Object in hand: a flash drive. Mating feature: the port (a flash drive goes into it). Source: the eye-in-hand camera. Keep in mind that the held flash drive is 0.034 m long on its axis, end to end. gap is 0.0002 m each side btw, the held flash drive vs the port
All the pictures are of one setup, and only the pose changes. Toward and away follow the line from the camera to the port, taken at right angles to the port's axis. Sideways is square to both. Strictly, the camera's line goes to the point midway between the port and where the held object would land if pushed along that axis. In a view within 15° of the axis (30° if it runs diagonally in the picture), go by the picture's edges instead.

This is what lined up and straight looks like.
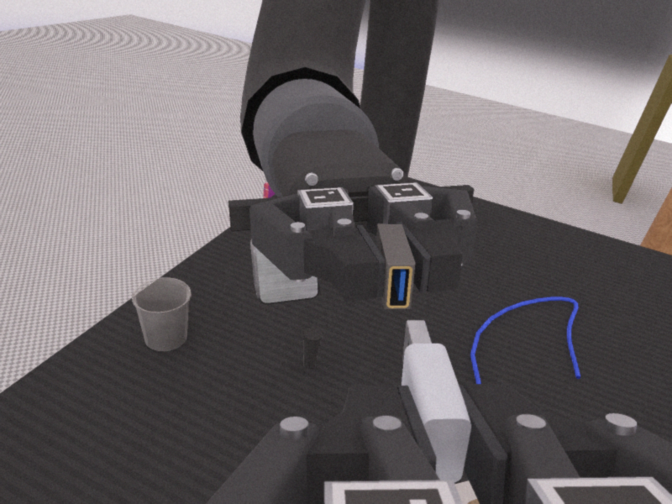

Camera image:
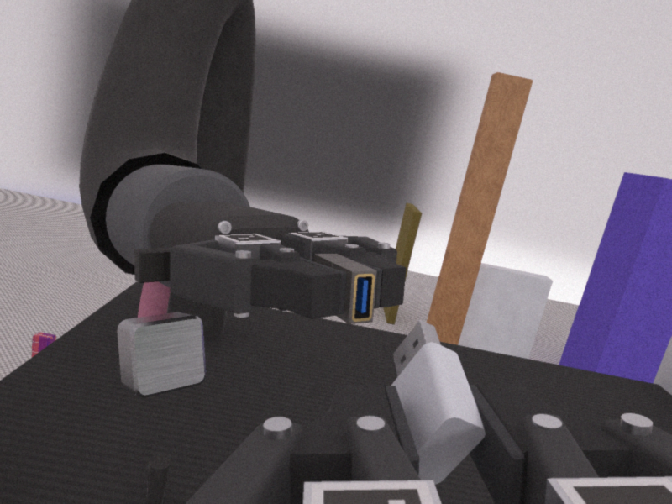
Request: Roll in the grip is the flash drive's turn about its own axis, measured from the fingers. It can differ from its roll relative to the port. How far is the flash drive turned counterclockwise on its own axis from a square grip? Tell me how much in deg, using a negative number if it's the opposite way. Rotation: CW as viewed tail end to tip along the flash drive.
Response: -29
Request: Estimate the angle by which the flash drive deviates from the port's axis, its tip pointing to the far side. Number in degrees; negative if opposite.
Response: +12
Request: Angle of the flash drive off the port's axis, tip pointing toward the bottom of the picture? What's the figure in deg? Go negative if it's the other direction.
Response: -26
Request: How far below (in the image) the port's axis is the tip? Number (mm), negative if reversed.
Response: +3.3
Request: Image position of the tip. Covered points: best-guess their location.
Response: x=413, y=340
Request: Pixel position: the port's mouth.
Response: x=363, y=297

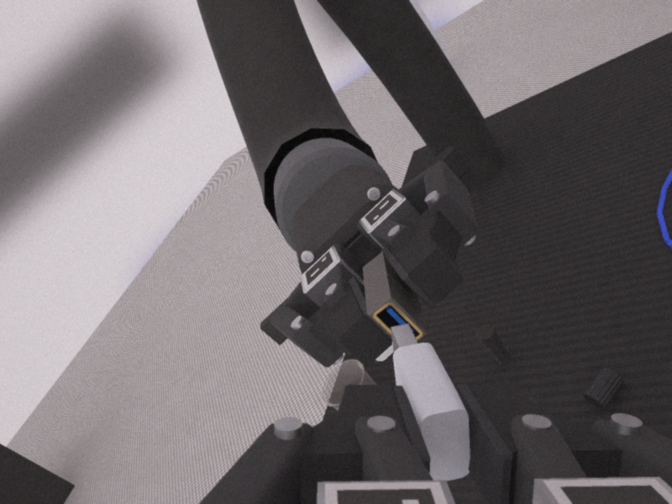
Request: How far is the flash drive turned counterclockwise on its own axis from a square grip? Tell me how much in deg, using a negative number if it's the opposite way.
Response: +9
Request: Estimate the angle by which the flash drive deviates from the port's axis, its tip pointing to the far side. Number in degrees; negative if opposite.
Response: +1
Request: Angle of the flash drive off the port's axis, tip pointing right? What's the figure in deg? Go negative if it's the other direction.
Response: -8
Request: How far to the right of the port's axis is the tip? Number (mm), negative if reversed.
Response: 0.0
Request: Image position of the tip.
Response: x=401, y=345
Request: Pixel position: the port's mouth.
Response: x=398, y=324

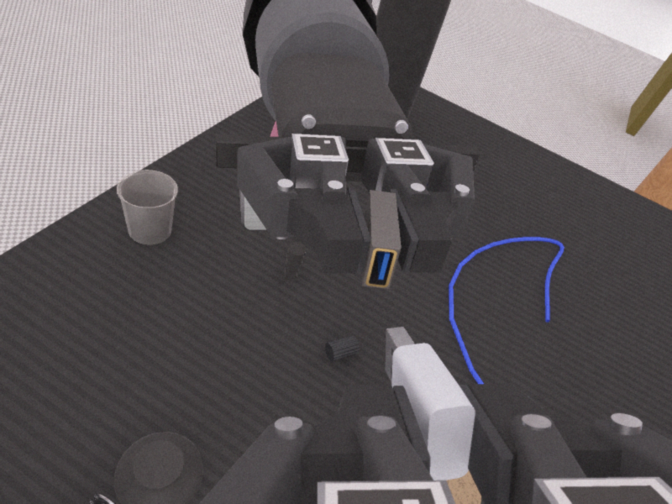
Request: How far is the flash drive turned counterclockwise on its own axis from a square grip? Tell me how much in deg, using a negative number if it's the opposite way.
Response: +1
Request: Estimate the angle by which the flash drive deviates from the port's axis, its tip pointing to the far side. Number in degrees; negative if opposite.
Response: +17
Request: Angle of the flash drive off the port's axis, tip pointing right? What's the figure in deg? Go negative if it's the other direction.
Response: -15
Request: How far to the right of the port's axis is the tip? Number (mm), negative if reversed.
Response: +2.2
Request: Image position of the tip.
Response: x=394, y=348
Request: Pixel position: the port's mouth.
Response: x=380, y=268
